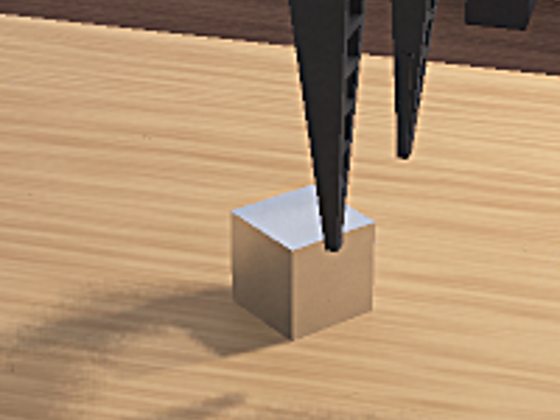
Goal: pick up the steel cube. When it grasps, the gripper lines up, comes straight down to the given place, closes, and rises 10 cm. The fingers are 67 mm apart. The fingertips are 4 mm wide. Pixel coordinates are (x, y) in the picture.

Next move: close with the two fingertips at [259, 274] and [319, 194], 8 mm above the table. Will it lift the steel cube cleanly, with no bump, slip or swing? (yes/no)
no
